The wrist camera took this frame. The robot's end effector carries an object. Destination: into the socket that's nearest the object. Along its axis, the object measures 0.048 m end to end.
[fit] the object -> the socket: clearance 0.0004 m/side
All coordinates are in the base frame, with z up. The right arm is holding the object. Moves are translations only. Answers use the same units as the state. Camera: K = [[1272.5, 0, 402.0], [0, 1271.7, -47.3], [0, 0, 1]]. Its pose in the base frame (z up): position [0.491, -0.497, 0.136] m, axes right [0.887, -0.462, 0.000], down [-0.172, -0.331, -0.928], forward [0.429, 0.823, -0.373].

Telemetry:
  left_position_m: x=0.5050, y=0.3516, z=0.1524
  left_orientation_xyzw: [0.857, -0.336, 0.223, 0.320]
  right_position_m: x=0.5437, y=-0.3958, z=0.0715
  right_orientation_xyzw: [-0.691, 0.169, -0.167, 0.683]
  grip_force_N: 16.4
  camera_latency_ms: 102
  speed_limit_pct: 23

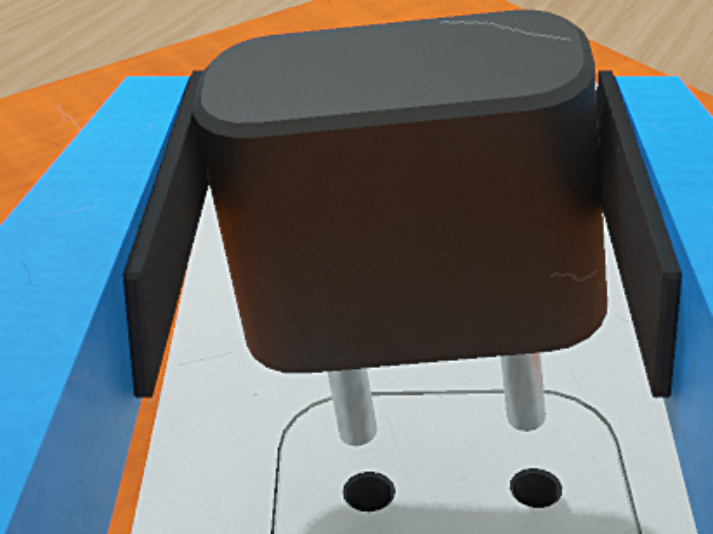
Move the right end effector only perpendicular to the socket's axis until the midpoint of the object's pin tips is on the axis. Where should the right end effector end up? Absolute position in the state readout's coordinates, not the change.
x=0.5441, y=-0.3977, z=0.0715
